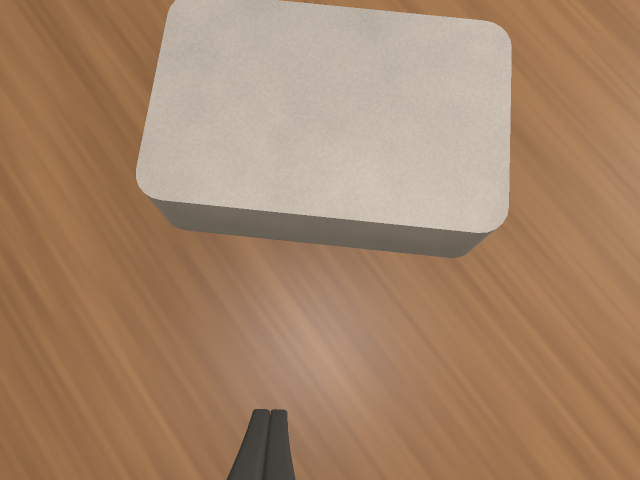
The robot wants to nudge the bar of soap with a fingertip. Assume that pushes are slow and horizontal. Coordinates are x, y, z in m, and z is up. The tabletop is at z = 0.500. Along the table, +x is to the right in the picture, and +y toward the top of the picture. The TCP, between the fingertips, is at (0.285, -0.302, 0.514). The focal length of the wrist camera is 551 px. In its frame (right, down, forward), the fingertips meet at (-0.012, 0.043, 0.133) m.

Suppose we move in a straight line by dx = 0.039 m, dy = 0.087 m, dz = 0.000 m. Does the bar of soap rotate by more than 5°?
Yes.
